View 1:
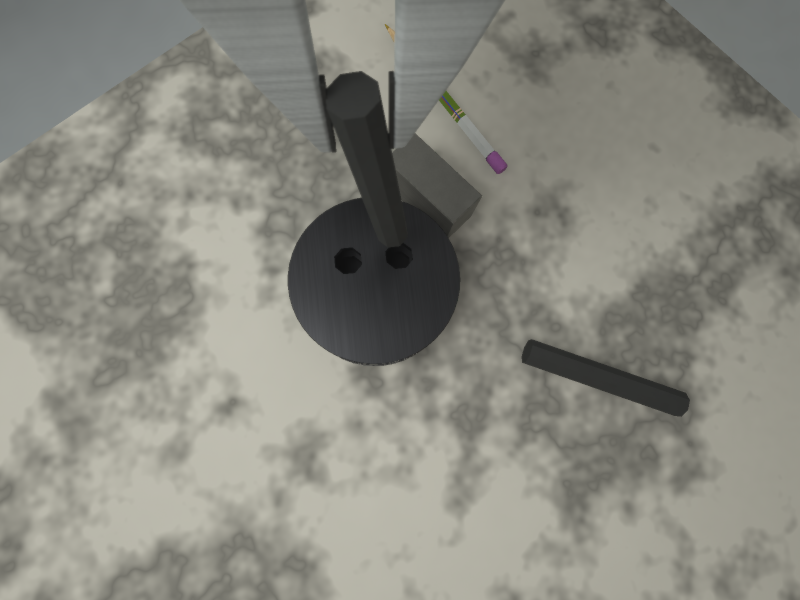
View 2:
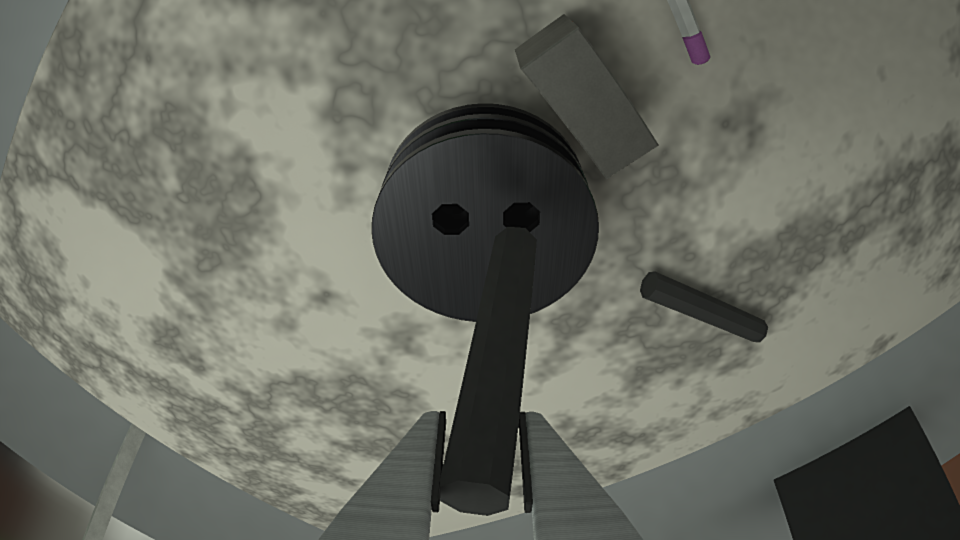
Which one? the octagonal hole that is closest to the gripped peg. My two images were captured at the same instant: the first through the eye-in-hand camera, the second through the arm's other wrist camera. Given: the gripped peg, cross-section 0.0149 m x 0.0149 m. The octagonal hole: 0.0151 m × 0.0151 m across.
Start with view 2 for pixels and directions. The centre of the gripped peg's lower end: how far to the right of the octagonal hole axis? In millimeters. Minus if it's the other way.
-3.4
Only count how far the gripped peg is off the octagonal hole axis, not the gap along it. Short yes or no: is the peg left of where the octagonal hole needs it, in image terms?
Yes
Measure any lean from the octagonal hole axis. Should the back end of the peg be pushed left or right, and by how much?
Right, 7.5°
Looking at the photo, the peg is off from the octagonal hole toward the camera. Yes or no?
Yes
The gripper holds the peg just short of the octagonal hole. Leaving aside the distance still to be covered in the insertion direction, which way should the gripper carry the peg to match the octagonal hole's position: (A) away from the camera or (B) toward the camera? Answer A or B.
A
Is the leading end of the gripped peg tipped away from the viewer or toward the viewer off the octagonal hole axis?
Away
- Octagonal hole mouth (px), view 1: (399, 255)
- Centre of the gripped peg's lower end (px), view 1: (392, 233)
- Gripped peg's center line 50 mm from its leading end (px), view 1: (378, 183)
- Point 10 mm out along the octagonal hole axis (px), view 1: (399, 250)
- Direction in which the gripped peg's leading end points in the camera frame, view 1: [0.10, 0.23, 0.97]
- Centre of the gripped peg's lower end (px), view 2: (515, 245)
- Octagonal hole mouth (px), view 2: (521, 218)
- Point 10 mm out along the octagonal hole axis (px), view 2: (523, 231)
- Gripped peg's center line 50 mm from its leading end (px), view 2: (500, 341)
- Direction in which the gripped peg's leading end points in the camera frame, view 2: [0.14, -0.57, 0.81]
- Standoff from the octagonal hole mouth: 25.2 mm
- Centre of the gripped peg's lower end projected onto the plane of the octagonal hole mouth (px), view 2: (512, 208)
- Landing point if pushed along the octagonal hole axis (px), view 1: (391, 248)
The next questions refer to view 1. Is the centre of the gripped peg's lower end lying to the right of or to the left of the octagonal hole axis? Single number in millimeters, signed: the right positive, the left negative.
-4.8
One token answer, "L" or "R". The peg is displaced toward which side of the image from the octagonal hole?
L
